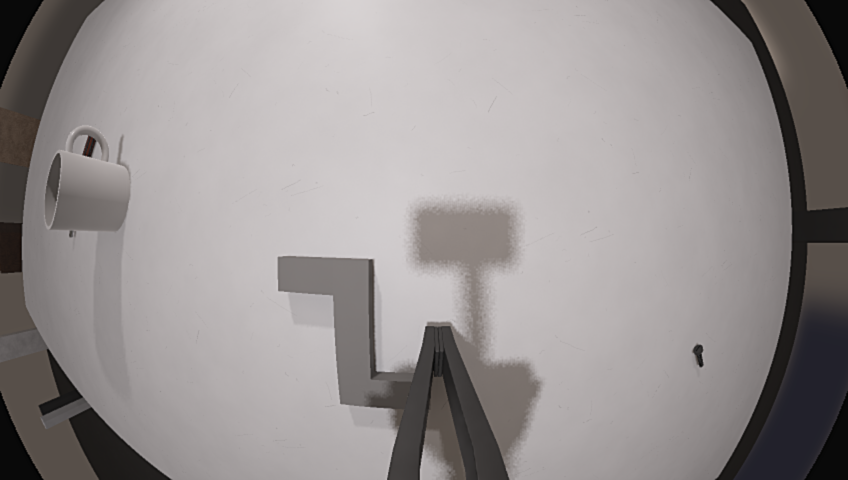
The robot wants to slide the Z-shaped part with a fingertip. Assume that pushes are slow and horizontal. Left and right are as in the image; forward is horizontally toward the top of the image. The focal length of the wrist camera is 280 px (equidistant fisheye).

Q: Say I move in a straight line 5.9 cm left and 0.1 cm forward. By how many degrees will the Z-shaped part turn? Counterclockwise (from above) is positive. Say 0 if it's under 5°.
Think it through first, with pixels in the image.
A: The push goes from (437, 339) to (344, 336).
In the image, it goes mostly left.
The center of mass is at (354, 336).
The push's line passes through the center of mass.
Pushing left, through the center of mass, slides it with almost no turn.
Answer: 0

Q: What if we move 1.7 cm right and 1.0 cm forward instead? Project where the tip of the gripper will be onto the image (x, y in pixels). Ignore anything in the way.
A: (464, 323)

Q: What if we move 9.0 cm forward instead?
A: (437, 192)

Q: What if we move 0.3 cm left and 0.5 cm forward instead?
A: (432, 331)
